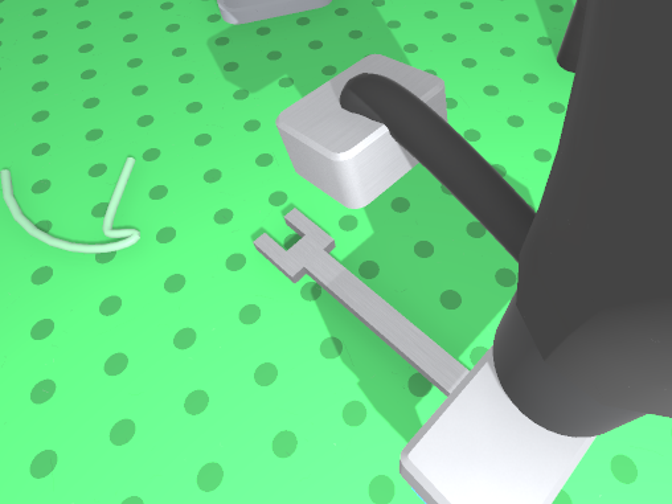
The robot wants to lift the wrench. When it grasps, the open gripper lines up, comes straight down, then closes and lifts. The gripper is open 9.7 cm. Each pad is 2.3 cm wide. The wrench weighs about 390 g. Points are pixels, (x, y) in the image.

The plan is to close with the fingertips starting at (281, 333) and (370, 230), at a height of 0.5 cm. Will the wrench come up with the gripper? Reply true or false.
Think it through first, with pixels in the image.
Way in: clear.
The fingers overlap it by 0.5 cm from their tips.
Width at the pads: 1.9 cm
Once gripped, the pads press on it head-on.
Weight: about 390 g
Center of mass: (374, 312), 4.1 cm horizontally from the middle of where it's gripped
The pads can hold that.
Answer: true
